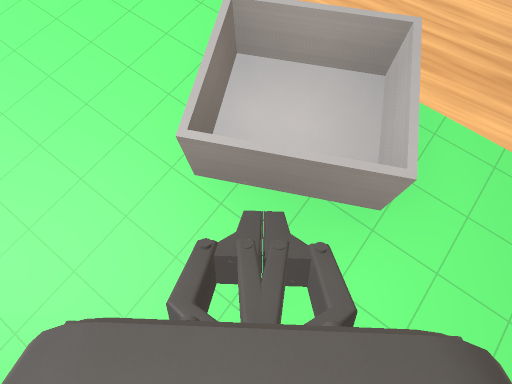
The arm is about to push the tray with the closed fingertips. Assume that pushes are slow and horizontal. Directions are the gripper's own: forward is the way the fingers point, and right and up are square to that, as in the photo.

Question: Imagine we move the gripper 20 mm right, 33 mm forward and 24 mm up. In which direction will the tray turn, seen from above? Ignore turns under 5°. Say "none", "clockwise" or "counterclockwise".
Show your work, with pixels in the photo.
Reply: The push goes from [263, 224] to [307, 145].
In the photo, it goes mostly up.
The center of mass is at [301, 106]. Projected to the push's height, it's at [302, 100].
The push's line passes right of the center of mass.
Pushing up, right of the center of mass, turns it counterclockwise.
Answer: counterclockwise

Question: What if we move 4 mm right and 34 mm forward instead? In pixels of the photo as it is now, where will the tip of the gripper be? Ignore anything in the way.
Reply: [271, 185]

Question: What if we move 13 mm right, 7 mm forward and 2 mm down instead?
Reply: [291, 218]
